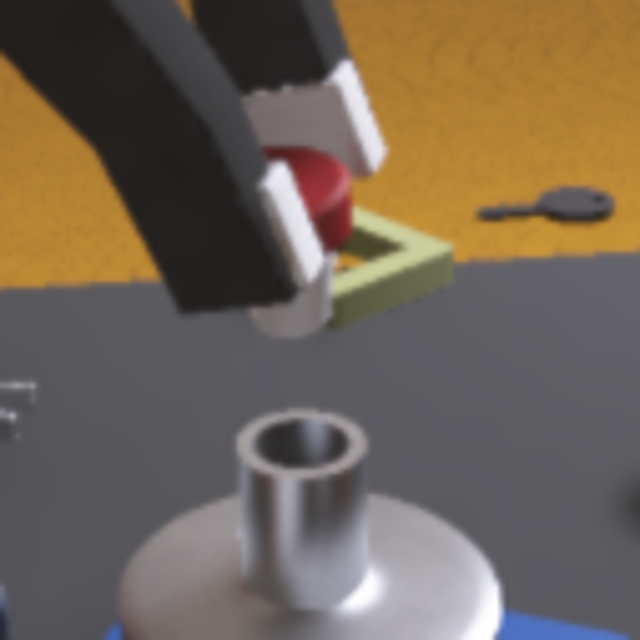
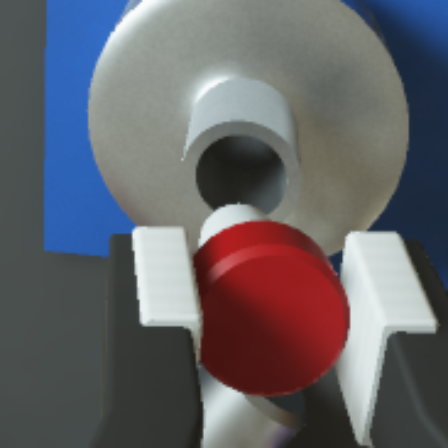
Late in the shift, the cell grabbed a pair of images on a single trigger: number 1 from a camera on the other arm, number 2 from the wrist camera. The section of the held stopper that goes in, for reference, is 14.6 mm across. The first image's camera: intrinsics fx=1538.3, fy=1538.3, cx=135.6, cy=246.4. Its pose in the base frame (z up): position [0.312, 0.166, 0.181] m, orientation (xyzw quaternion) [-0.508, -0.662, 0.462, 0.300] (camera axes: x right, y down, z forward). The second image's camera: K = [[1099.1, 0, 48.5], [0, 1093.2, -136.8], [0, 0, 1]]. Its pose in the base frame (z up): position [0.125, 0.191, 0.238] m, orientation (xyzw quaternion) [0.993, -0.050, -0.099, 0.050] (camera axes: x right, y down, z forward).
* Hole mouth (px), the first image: (300, 443)
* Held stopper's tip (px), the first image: (291, 314)
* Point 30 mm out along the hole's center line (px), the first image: (294, 262)
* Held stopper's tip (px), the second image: (237, 240)
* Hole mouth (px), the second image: (241, 178)
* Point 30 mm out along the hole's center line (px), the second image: (236, 262)
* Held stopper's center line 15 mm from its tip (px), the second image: (258, 291)
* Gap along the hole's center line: 21.5 mm
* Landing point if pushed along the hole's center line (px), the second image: (240, 182)
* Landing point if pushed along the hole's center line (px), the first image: (296, 442)
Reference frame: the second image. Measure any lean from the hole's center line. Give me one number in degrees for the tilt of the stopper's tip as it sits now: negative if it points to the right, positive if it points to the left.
+11°
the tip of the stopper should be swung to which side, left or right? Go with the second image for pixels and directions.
right
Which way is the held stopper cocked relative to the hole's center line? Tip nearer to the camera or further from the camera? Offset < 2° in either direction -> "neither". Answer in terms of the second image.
neither
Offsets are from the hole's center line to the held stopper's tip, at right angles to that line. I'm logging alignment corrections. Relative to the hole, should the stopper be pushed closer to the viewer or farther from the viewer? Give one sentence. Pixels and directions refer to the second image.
It should be pushed closer to the viewer.
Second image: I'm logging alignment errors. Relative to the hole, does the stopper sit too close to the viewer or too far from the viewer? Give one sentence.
It sits too far from the viewer.
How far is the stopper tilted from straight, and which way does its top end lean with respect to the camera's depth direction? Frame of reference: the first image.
11 degrees, top end toward the camera
